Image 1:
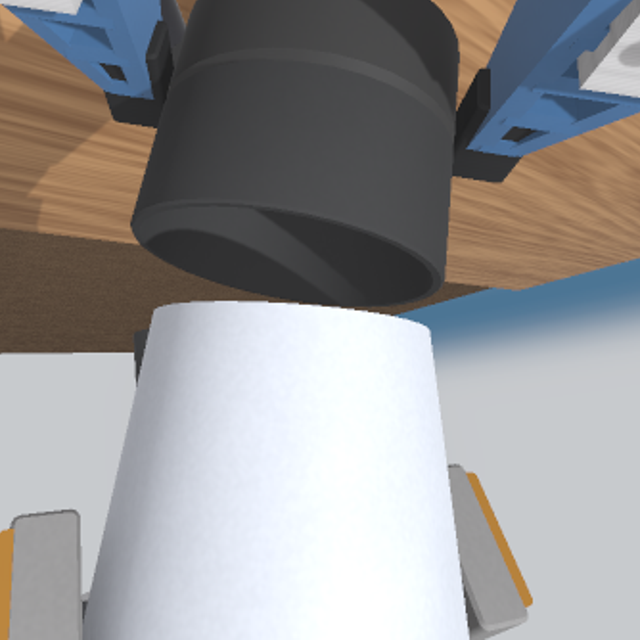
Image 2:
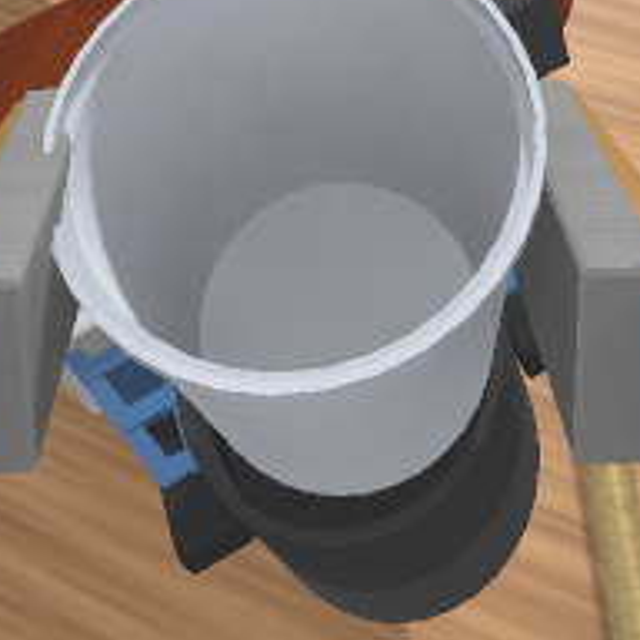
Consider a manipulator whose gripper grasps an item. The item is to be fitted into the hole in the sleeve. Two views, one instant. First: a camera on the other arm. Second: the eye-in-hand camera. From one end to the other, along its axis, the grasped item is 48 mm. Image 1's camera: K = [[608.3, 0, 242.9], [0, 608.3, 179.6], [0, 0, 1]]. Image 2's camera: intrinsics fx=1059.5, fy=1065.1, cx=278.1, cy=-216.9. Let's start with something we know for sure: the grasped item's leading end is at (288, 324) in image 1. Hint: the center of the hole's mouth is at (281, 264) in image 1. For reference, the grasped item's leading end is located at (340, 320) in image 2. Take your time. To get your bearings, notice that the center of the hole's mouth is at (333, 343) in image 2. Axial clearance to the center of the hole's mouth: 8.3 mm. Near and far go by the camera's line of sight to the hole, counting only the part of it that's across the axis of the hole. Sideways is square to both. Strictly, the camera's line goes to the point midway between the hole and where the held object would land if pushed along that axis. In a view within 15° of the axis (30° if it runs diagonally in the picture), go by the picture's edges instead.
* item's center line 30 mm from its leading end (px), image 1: (276, 559)
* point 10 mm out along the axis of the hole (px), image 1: (270, 330)
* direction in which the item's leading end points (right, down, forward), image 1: [0.08, -0.94, 0.34]
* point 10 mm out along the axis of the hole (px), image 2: (314, 311)
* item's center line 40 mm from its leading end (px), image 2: (297, 161)
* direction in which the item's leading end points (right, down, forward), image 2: [0.15, 0.75, 0.64]
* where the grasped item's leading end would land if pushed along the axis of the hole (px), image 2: (355, 346)
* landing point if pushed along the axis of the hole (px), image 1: (297, 270)
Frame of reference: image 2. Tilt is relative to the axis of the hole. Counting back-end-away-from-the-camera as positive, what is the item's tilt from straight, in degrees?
-4 degrees
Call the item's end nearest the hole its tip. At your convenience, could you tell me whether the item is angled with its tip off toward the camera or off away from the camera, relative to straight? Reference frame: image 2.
Away
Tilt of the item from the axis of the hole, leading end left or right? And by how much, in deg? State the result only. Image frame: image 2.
left, 6°
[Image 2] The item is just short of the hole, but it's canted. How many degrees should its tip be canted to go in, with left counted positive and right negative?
-6°
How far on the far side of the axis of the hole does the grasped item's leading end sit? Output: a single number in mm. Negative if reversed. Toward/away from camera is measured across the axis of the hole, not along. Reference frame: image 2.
-2
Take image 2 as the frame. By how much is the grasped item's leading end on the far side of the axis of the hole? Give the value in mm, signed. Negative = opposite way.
-2
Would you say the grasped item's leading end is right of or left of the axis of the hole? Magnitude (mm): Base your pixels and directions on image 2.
right, 2 mm
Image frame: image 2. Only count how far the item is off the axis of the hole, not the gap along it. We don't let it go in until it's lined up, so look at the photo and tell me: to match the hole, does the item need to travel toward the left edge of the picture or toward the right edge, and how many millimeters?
Toward the left edge, 2 mm
